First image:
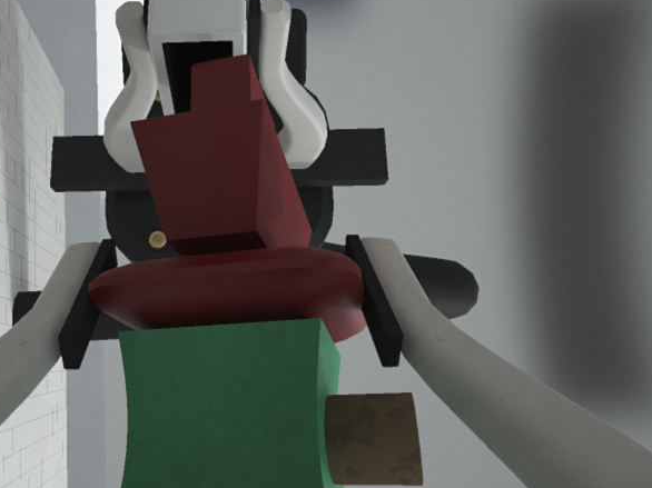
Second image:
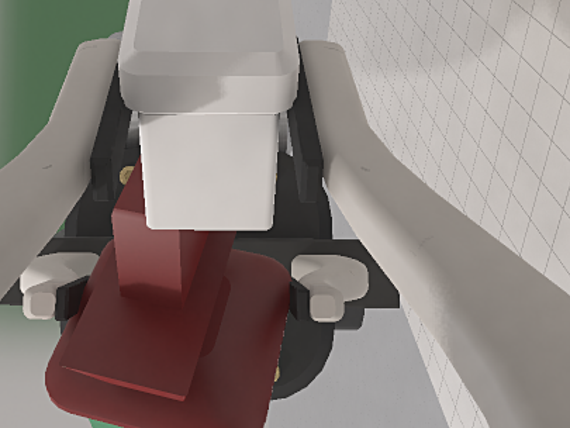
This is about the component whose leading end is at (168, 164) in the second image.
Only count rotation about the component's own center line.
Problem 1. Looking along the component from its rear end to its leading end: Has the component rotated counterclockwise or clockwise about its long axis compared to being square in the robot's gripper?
Counterclockwise
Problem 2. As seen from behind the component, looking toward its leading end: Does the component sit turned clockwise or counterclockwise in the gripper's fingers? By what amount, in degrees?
14° counterclockwise
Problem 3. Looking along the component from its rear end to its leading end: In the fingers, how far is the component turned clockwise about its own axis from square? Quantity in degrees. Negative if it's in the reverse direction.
-14
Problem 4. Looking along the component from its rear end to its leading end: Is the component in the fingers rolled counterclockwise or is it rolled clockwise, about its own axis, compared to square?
Counterclockwise
